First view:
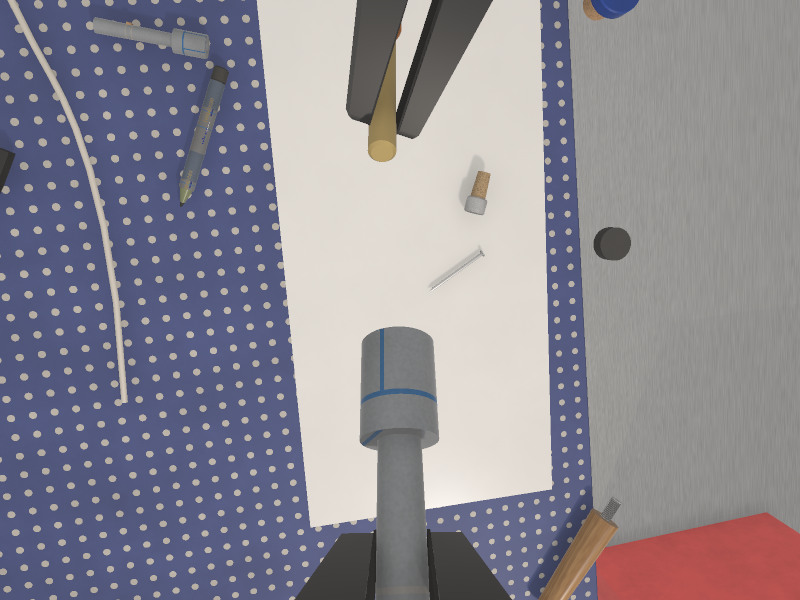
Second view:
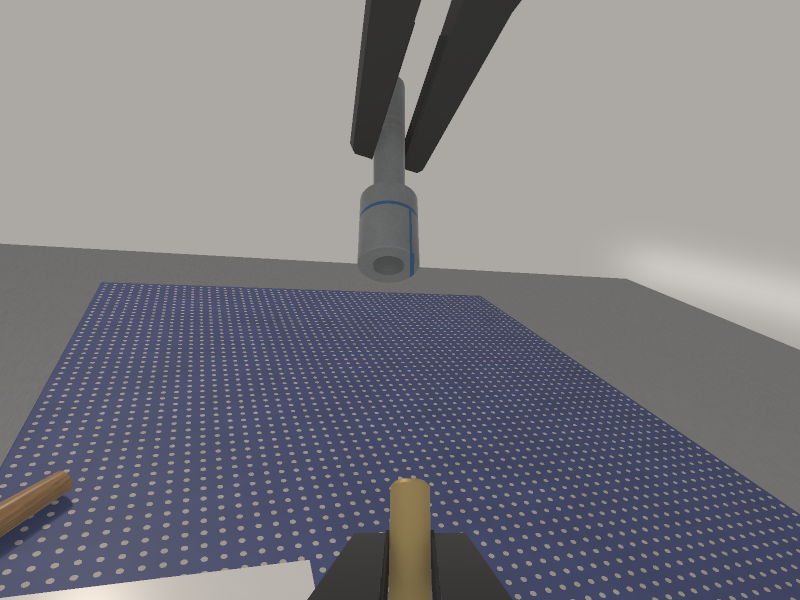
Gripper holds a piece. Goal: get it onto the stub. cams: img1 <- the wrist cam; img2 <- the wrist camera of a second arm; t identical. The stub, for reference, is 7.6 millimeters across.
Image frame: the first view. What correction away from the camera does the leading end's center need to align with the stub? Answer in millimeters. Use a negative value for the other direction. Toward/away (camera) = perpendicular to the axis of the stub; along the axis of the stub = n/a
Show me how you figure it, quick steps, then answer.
The first view: leading end at x=397, y=343, stub at x=382, y=153
The second view: leading end at x=388, y=265, stub at x=410, y=482
Let g be the gap along the axis, d the offset away from the first view's camera, and s the offset to the right in the first view
s ≈ 4.0 mm
In the first view it looks 40.0 mm out along the axis: 0.68 g + 0.74 d - 0.01 s = 40.0
In the second view it looks 51.7 mm out along the axis: 0.97 g - 0.22 d + 0.09 s = 51.7
Solving: g = 54.0 mm, d = 4.5 mm
Answer: -4.5
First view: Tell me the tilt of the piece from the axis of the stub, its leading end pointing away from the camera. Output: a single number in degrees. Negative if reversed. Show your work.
Leading end at x=397, y=343
30 mm back along its center line: x=400, y=484
If it were straight, that would be at x=398, y=484
The difference has a component of 0.3 px further from the camera
At about 1.29 px/mm, that's 0.3 / 1.29 = 0.2 mm
Its back end leans asin(0.2 / 30) = 0° that way
Answer: 0
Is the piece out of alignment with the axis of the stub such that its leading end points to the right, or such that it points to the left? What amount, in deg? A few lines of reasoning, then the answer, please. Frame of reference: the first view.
Leading end at x=397, y=343
30 mm back along its center line: x=400, y=484
If it were straight, that would be at x=398, y=484
The difference has a component of 2.2 px to the right
At about 5.28 px/mm, that's 2.2 / 5.28 = 0.4 mm
Its back end leans asin(0.4 / 30) = 1° that way, so its leading end points to the left
Answer: 1° left
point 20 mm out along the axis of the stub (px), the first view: x=381, y=210
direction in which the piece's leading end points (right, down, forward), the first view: [-0.03, -0.85, 0.53]
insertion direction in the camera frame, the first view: [-0.02, -0.84, 0.54]
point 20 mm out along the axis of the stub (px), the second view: x=410, y=386
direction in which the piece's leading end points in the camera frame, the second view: [0.02, 0.84, -0.54]
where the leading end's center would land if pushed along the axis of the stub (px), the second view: x=382, y=485
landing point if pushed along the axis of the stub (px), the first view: x=396, y=167
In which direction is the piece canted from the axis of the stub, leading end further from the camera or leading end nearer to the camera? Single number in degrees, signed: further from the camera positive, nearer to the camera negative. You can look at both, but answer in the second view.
0
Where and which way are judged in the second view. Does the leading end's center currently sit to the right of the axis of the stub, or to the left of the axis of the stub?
left
